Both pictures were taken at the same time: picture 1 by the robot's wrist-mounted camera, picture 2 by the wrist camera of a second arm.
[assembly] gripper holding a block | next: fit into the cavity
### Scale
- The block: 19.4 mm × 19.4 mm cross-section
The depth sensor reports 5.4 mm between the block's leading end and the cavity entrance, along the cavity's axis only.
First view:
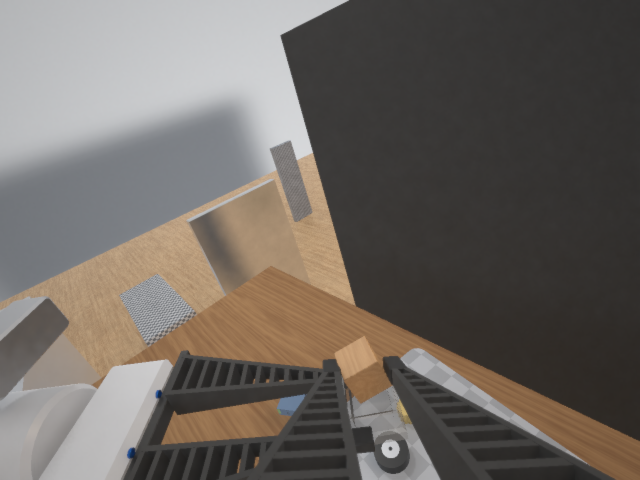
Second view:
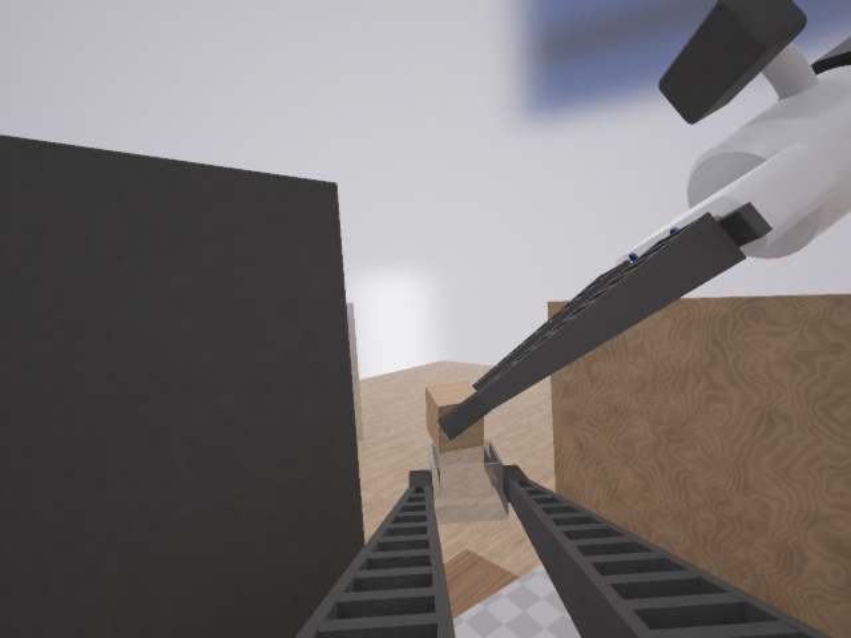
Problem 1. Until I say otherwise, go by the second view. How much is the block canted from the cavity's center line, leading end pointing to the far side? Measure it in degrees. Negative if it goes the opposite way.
12.0
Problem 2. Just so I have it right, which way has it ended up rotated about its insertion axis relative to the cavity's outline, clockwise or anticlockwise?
Anticlockwise
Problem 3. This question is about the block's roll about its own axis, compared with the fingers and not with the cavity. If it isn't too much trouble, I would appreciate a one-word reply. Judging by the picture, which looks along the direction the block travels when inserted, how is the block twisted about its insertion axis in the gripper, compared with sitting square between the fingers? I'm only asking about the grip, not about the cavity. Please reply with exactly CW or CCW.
CCW
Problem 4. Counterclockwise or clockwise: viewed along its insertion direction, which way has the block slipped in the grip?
It has slipped counterclockwise in the grip.
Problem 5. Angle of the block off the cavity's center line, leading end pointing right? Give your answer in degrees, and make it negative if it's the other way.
-1.3
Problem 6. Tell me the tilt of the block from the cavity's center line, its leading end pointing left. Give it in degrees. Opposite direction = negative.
1.3
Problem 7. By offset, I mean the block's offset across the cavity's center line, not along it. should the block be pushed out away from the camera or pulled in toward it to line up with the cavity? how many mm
pulled in toward the camera, 2.5 mm
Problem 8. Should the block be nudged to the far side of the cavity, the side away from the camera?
No
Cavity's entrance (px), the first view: (367, 392)
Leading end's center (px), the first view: (370, 380)
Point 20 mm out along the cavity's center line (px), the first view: (360, 369)
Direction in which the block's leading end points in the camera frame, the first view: [0.45, 0.77, 0.44]
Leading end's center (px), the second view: (454, 437)
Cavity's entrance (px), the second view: (462, 451)
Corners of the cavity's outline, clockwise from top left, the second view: (436, 444), (483, 441), (492, 460), (439, 463)
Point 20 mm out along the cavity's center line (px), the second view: (461, 405)
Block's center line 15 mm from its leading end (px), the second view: (453, 406)
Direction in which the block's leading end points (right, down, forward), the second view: [0.03, 0.96, 0.27]
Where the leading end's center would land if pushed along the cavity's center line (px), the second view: (454, 449)
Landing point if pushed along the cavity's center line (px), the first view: (371, 386)
